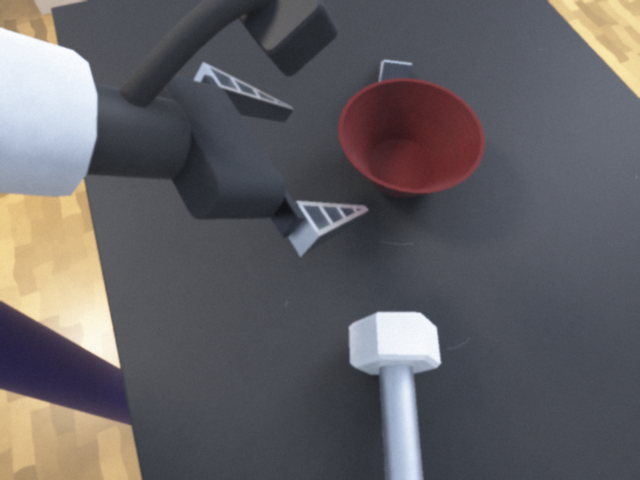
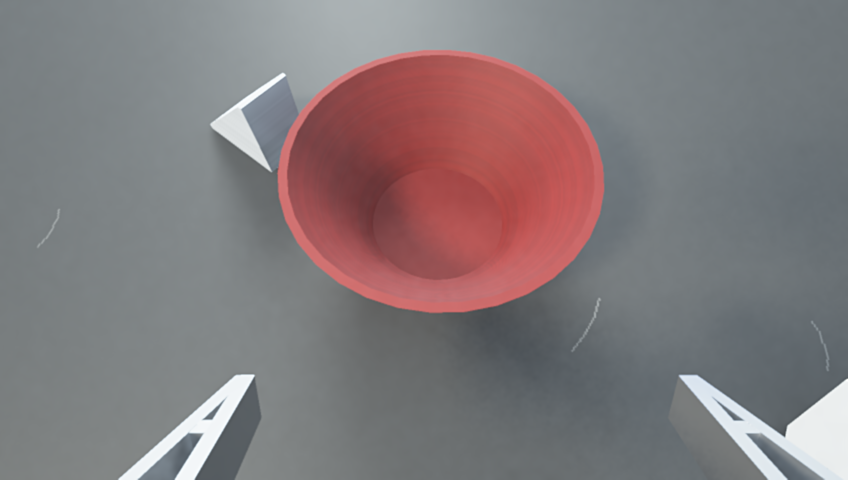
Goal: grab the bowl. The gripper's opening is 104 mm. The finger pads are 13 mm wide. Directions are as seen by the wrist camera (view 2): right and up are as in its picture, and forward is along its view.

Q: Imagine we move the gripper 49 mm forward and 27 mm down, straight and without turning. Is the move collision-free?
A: Yes

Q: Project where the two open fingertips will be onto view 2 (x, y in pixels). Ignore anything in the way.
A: (308, 422) and (598, 423)

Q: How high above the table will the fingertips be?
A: 19 mm

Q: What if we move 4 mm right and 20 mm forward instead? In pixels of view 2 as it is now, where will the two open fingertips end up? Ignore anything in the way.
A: (295, 372) and (647, 373)

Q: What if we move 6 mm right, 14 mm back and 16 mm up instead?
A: (262, 348) and (735, 348)
